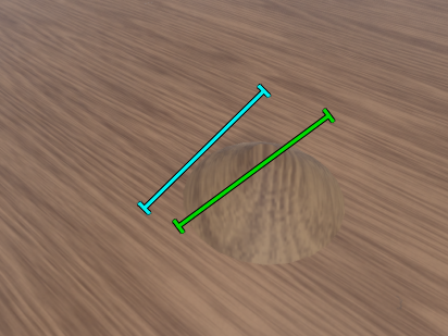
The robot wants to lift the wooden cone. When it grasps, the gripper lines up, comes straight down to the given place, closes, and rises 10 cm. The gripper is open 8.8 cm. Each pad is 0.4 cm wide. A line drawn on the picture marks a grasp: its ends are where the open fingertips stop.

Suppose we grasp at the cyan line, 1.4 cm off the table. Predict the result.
The fingers miss it, and close on air.
